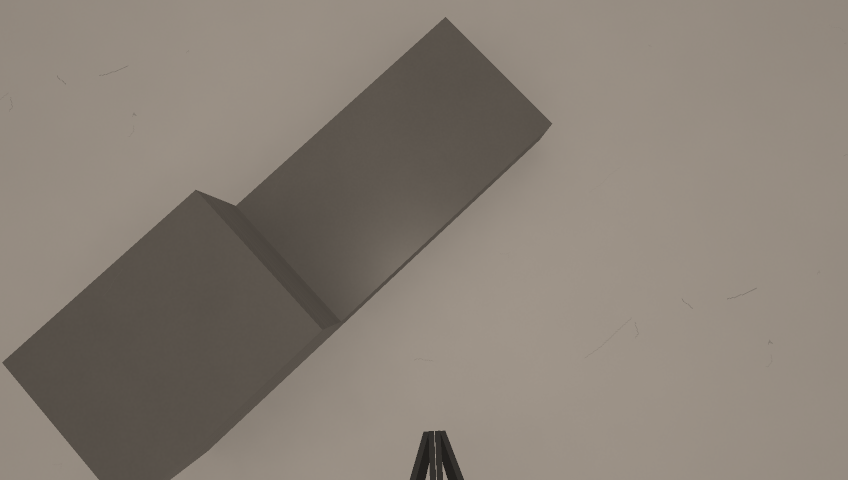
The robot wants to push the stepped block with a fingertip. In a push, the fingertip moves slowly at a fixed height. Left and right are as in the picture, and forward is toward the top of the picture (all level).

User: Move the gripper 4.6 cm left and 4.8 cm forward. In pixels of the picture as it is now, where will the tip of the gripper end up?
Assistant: [286, 282]

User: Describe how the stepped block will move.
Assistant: It slides along with almost no turn.

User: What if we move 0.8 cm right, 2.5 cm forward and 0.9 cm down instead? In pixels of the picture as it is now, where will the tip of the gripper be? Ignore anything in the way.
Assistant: [459, 354]

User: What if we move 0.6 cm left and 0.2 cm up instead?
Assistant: [416, 447]

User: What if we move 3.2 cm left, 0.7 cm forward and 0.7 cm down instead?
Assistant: [332, 412]
